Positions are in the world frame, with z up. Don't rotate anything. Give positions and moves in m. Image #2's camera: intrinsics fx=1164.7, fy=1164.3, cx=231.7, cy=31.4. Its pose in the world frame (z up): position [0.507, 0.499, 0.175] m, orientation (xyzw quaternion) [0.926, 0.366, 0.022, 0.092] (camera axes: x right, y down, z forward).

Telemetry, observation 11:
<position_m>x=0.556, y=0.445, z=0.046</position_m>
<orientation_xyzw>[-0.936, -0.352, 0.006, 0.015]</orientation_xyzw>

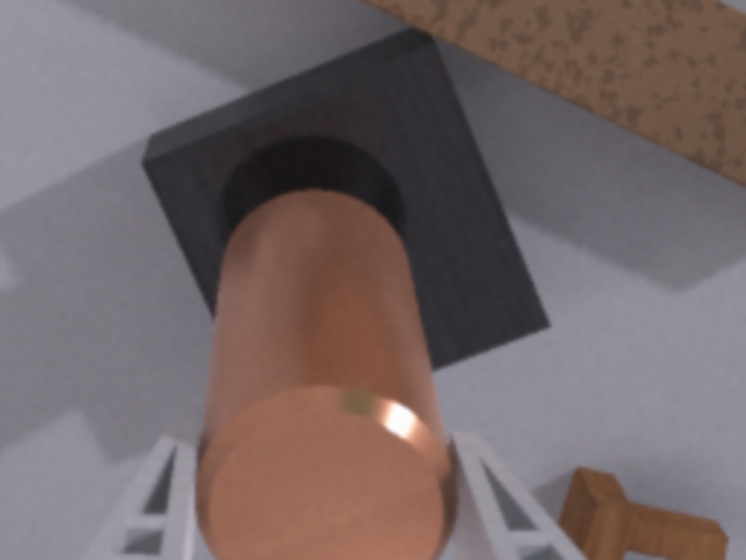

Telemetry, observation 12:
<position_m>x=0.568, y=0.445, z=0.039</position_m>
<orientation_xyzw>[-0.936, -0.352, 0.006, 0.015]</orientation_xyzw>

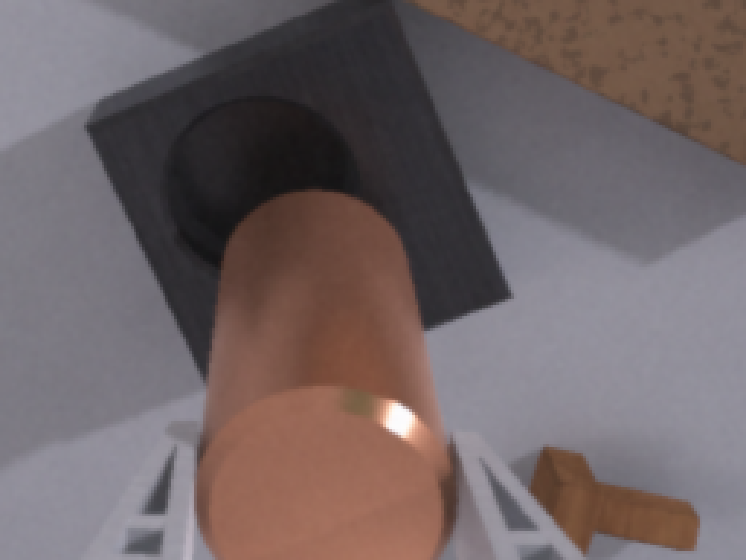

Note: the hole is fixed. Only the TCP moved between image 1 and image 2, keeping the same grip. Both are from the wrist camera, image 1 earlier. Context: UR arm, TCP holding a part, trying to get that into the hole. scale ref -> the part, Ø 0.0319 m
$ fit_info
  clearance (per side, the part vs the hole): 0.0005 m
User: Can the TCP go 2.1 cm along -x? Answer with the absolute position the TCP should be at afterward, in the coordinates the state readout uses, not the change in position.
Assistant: x=0.547, y=0.445, z=0.039
